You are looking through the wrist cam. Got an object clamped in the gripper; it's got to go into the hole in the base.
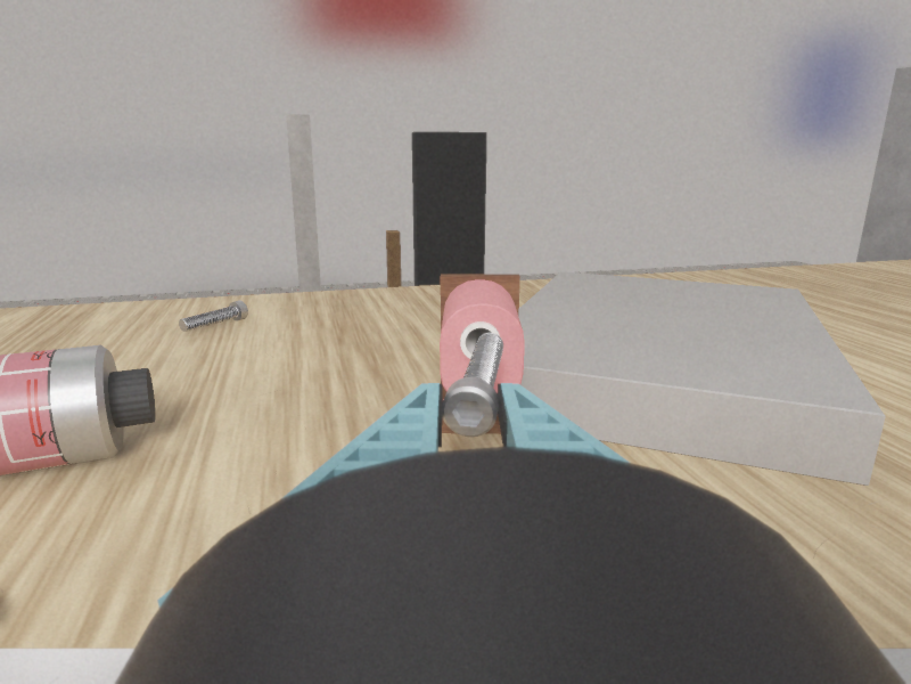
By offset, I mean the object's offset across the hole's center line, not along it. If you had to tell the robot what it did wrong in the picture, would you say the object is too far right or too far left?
I'd say it's too far right.

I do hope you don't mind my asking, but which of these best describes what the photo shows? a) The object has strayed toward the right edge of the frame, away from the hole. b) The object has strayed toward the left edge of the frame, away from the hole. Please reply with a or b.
a

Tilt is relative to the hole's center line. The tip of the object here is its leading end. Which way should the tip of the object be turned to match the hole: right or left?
Left

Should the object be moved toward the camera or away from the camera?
away from the camera
